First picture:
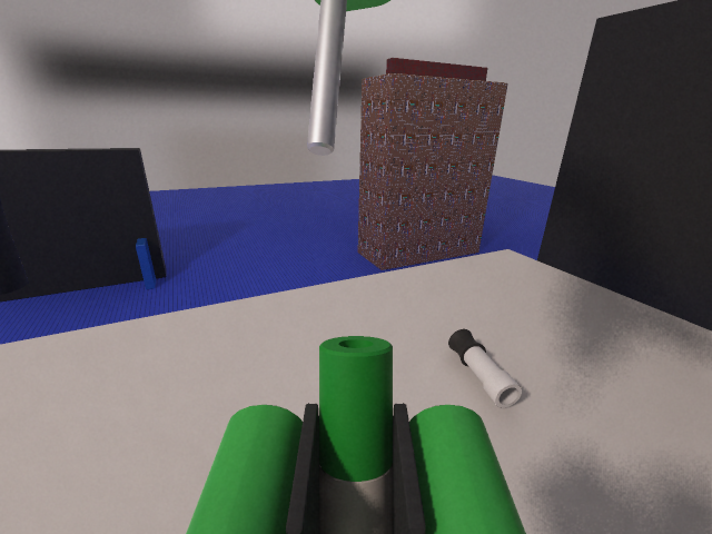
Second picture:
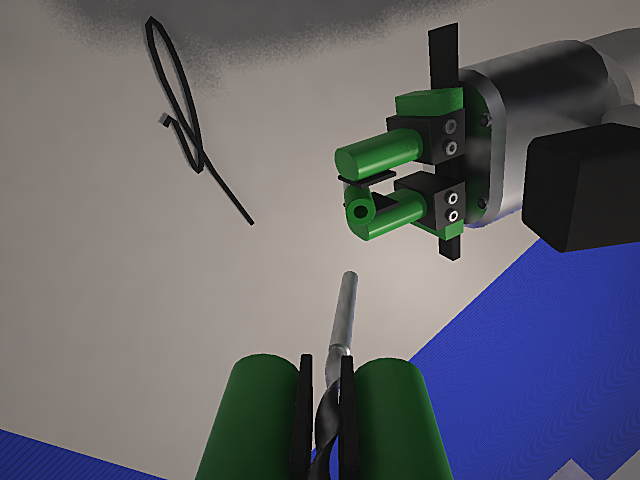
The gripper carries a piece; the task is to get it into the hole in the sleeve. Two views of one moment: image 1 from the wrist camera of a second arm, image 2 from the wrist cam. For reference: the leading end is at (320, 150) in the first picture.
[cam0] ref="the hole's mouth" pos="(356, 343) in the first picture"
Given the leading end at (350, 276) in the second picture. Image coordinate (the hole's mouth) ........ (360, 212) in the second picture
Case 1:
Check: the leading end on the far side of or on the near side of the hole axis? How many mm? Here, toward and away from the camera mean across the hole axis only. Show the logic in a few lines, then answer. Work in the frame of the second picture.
The second picture: leading end at (350, 276), hole at (360, 212)
The first picture: leading end at (320, 150), hole at (356, 343)
Let g be the gap along the axis, d the offset away from the second picture's camera, and s the offset to the right in the second picture
s ≈ -6.0 mm
In the second picture it looks 17.3 mm out along the axis: 0.41 g + 0.91 d + 0.06 s = 17.3
In the first picture it looks 30.5 mm out along the axis: 0.97 g + 0.01 d - 0.24 s = 30.5
Solving: g = 29.9 mm, d = 5.9 mm
Final answer: 5.9 mm to the far side
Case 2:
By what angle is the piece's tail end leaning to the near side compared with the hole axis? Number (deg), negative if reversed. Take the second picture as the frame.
4
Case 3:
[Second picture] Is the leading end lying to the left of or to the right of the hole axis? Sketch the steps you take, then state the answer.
Leading end at (350, 276), hole at (360, 212)
Gap along the axis ≈ 29.9 mm
Pushed straight in, it lands at (346, 229)
Its miss has a component of 16.6 px left
Scale that way ≈ 2.78 px/mm
Offset = 16.6 / 2.78 = 6.0 mm
Final answer: Left
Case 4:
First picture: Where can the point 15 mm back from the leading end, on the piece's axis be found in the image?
(328, 64)
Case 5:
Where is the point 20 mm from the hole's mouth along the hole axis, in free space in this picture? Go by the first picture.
(356, 206)
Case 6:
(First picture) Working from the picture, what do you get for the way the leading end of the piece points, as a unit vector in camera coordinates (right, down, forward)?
[-0.08, 0.99, -0.09]
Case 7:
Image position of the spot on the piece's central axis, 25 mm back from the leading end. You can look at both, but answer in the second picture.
(340, 339)
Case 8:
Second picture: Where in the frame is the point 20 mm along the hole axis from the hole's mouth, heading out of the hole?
(365, 238)
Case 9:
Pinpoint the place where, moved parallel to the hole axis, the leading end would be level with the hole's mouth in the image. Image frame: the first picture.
(320, 334)
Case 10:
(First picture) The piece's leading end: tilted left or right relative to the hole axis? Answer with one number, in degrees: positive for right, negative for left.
-5
